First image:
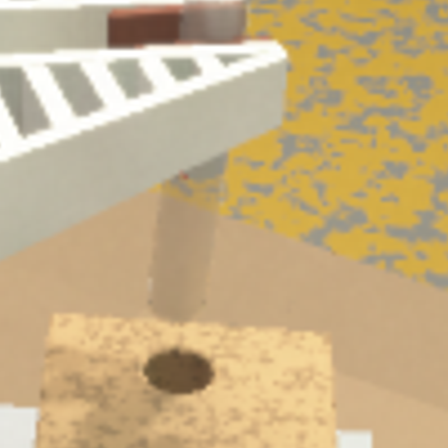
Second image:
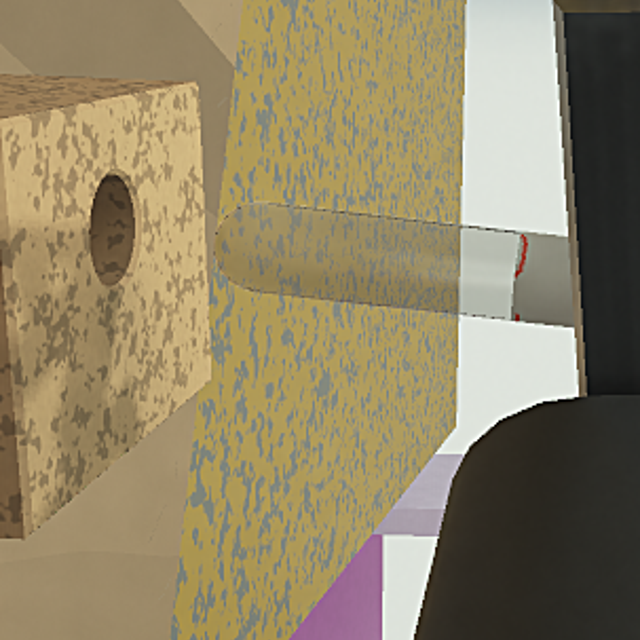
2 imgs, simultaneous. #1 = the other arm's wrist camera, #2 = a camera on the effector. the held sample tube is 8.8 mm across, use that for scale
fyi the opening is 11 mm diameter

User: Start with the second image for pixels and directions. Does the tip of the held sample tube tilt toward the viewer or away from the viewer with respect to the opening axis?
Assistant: toward
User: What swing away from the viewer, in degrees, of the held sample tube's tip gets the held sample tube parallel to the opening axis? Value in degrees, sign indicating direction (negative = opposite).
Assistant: 2.9
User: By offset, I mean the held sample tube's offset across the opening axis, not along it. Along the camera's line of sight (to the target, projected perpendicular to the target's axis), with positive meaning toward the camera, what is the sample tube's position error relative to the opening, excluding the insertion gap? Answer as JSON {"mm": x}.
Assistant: {"mm": 1}
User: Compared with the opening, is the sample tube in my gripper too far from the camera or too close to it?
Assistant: It's too close to the camera.
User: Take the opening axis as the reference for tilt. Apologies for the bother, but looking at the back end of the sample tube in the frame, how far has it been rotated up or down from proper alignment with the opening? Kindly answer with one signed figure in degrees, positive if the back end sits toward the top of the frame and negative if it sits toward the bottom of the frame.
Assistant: -4.4°
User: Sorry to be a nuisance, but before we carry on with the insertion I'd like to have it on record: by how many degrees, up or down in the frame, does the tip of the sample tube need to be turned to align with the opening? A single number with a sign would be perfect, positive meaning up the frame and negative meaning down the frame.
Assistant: -4.4°
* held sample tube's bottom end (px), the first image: [173, 317]
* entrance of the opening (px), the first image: [178, 369]
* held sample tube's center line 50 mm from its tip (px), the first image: [212, 36]
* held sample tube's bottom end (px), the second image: [216, 242]
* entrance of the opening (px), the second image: [116, 230]
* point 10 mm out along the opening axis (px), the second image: [219, 234]
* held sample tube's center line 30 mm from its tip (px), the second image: [526, 277]
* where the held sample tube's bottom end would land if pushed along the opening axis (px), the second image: [110, 238]
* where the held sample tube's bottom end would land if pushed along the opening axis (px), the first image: [168, 370]
